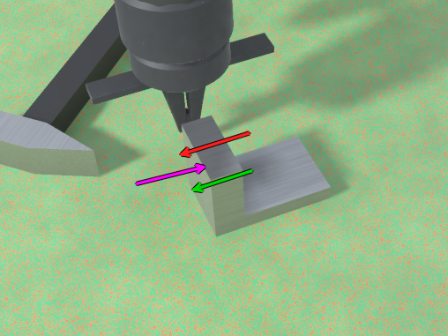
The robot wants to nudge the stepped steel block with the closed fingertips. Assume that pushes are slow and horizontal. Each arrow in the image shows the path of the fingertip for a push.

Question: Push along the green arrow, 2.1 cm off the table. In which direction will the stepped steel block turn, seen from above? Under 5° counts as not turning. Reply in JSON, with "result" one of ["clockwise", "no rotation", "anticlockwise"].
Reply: {"result": "no rotation"}
